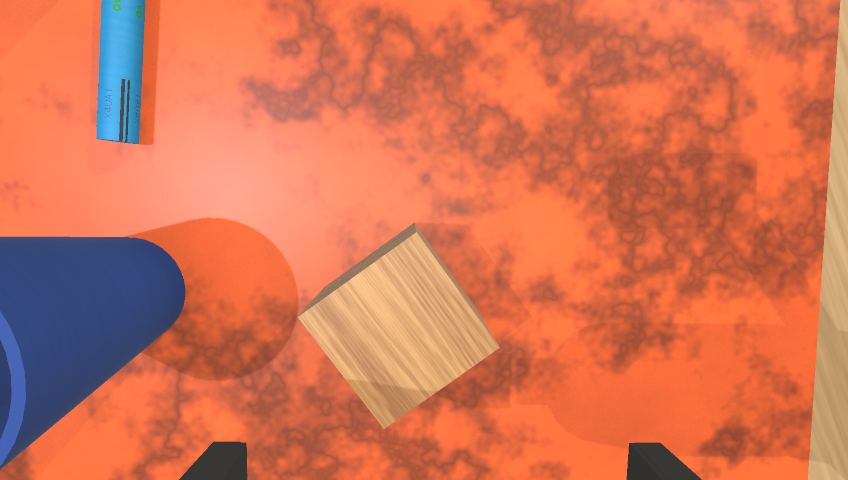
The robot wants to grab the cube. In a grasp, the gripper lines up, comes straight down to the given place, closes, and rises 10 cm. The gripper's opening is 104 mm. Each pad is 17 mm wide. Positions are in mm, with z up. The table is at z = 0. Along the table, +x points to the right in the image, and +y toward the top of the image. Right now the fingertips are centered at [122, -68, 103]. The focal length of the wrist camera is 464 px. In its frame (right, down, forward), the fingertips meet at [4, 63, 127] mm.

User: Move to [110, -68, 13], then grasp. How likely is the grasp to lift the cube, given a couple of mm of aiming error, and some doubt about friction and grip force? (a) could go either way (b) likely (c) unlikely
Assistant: c
